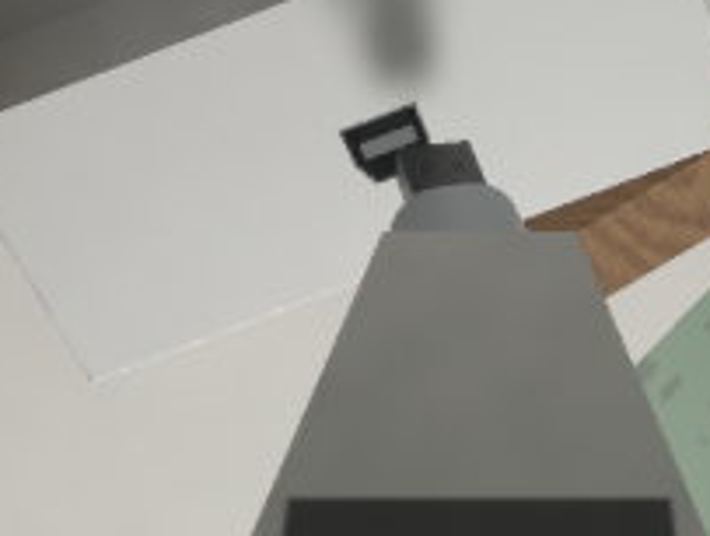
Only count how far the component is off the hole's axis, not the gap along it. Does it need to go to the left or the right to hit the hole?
left
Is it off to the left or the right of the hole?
right
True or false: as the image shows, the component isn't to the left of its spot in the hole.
True
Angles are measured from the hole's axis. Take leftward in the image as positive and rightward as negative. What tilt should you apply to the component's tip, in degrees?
-4°
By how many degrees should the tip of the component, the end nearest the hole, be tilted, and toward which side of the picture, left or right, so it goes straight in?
4° to the right
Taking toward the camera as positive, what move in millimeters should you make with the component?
-1 mm
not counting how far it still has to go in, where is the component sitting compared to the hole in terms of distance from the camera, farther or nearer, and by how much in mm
nearer, 1 mm
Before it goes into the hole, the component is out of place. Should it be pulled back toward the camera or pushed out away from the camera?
Pushed out
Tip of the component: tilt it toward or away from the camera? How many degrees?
Toward, 4°
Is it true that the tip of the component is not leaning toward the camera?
Yes
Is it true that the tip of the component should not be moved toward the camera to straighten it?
No
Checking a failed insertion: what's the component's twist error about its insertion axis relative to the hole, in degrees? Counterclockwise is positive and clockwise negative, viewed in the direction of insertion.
-19°
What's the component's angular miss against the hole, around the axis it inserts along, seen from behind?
19 degrees clockwise
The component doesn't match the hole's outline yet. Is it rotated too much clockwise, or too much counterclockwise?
It's rotated too much clockwise.
